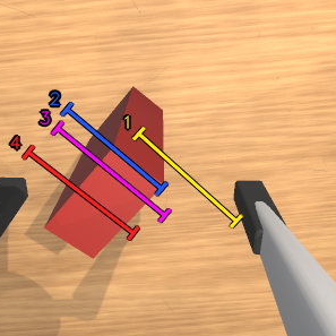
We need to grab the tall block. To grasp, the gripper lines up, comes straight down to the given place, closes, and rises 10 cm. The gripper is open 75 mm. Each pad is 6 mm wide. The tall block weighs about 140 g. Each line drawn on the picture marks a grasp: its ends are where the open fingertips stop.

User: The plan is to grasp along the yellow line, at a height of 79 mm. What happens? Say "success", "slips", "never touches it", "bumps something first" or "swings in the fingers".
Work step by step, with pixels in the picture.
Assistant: Open fingertips: (138, 133) and (236, 221)
Way in: a finger hits the tall block at (112, 149).
Answer: bumps something first
